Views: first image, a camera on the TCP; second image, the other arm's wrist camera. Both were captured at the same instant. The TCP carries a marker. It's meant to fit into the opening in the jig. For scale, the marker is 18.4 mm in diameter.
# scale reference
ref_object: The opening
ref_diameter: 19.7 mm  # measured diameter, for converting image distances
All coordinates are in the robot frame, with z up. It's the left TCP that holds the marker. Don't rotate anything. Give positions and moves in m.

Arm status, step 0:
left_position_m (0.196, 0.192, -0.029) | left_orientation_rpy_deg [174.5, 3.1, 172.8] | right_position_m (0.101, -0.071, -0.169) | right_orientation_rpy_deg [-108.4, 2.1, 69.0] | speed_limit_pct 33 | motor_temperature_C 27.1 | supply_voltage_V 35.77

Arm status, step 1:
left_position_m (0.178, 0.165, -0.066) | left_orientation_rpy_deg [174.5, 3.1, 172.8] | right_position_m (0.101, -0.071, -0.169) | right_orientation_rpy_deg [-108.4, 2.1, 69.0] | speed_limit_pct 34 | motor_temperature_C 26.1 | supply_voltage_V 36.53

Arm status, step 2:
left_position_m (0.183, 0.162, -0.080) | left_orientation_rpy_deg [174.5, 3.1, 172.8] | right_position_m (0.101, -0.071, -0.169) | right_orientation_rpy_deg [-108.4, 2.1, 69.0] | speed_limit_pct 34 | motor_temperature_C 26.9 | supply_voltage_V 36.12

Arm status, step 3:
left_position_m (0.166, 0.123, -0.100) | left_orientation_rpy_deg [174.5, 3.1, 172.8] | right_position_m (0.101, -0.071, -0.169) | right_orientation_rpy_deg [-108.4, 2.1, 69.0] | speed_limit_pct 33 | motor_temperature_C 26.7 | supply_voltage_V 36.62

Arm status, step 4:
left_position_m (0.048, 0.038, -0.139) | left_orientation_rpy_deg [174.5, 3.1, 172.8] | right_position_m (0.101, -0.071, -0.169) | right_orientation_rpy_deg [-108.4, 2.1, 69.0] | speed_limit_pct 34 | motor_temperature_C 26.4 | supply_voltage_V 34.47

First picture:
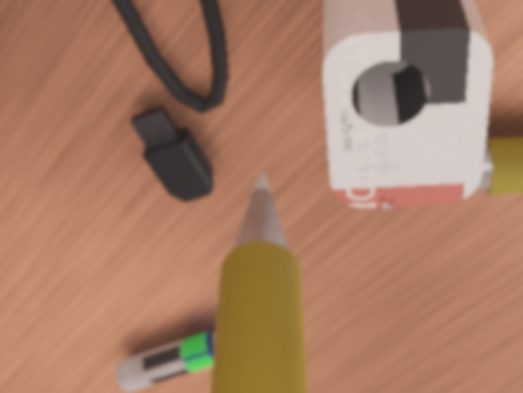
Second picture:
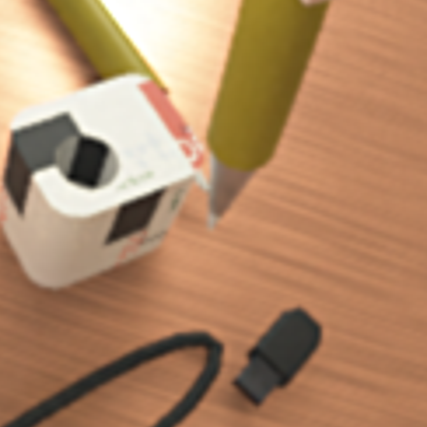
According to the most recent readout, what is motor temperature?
26.4 C
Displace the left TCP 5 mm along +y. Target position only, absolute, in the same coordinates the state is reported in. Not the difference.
(0.048, 0.043, -0.139)
